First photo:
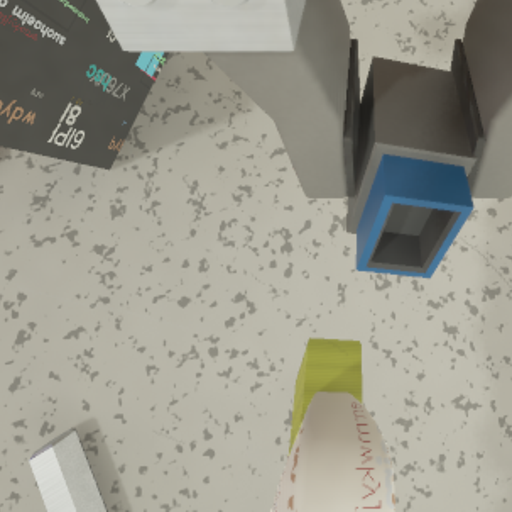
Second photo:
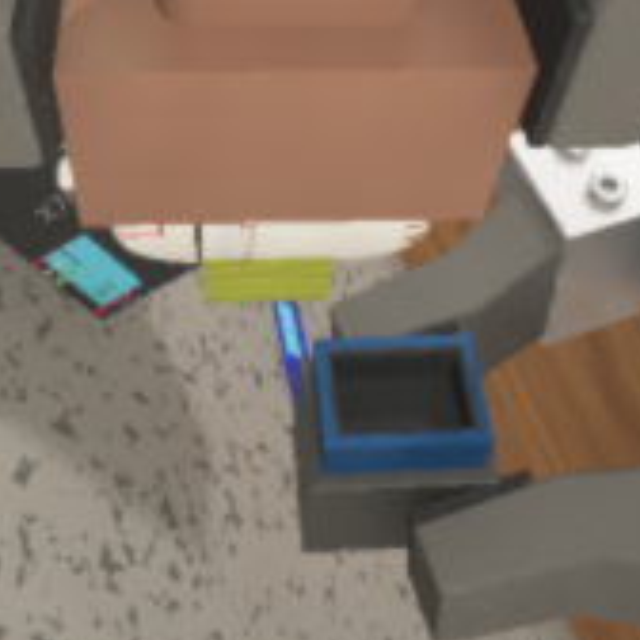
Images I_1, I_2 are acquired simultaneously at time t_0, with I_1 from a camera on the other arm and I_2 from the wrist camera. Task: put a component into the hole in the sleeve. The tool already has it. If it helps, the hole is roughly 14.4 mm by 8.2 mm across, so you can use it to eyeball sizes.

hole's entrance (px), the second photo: (400, 389)
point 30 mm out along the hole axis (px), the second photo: (437, 243)
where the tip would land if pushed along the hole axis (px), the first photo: (331, 287)
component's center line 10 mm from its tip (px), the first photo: (322, 448)
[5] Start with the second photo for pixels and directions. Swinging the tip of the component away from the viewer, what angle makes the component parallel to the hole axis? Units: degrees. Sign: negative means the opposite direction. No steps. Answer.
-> -1
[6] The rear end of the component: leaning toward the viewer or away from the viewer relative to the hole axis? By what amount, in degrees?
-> 1° toward
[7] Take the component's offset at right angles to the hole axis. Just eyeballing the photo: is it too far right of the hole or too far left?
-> It's too far left.
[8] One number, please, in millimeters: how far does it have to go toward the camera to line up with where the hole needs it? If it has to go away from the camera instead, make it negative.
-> +5.1 mm
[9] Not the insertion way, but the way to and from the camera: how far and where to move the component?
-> 5.1 mm closer to the camera
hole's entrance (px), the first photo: (410, 241)
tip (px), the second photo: (263, 272)
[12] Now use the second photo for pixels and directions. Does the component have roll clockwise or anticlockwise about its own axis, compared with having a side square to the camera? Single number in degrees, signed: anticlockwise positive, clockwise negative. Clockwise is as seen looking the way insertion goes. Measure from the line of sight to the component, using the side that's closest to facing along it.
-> 7
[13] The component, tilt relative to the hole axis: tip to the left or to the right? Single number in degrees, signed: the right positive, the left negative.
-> -2
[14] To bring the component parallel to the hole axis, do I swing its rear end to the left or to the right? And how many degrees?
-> 2° left
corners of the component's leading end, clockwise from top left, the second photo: (205, 246), (317, 244), (323, 300), (206, 302)
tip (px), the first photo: (326, 359)
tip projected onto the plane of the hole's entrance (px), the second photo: (262, 318)
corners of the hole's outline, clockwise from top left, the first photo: (395, 206), (455, 214), (422, 271), (370, 265)
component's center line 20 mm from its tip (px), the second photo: (271, 167)
